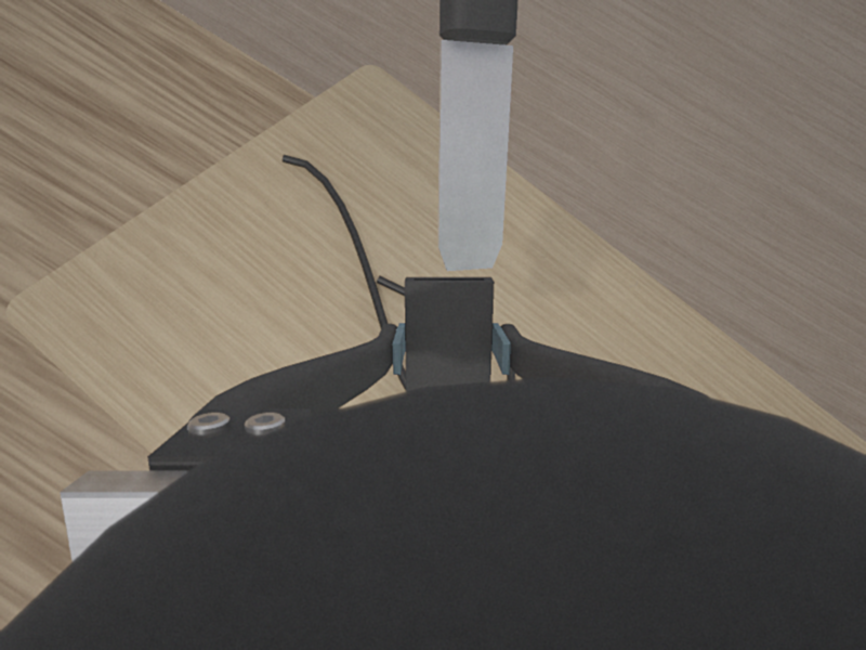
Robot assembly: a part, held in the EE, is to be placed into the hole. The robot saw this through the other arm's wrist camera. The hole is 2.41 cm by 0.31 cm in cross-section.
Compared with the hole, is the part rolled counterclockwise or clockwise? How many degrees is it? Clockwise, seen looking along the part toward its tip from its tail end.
19.0 deg counterclockwise

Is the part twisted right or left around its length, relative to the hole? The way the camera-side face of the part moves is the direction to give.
right

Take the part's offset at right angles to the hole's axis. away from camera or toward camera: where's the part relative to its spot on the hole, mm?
toward camera, 4.0 mm

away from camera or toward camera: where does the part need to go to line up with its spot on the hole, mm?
away from camera, 4.0 mm

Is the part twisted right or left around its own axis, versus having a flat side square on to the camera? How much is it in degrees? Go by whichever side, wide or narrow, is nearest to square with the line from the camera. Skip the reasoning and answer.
23.4 deg right

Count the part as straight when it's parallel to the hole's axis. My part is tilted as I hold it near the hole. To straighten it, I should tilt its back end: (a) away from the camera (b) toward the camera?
a
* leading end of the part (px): [469, 269]
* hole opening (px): [448, 279]
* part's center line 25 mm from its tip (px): [472, 191]
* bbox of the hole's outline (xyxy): [413, 278, 484, 280]
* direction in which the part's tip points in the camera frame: [-0.01, 0.94, 0.33]
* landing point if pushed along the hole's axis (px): [469, 282]
